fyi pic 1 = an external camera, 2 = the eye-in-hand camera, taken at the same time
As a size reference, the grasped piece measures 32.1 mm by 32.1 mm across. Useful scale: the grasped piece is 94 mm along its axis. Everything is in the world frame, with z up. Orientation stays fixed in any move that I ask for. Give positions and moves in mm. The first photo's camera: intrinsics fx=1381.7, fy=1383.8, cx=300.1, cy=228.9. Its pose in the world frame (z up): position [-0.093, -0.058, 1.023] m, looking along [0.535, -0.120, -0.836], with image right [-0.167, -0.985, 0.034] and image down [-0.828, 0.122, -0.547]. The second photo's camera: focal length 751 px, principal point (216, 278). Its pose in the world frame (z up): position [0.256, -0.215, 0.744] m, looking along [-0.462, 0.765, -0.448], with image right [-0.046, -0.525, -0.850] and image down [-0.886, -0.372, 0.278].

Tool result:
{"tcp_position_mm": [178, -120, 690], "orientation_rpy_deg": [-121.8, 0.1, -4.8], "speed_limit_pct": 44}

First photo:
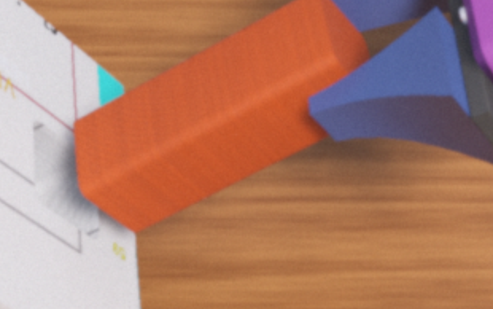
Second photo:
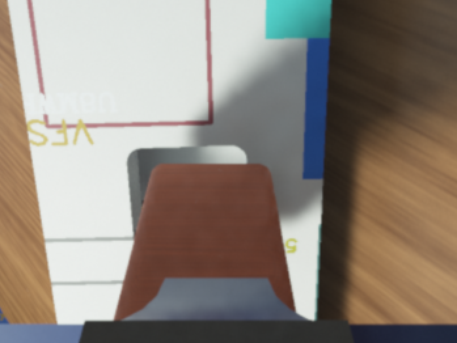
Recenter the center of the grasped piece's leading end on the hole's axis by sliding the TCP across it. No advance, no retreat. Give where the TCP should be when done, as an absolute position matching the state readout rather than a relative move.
[178, -117, 696]

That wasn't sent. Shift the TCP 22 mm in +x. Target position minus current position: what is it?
[22, 0, 0]

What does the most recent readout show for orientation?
[-121.8, 0.1, -4.8]
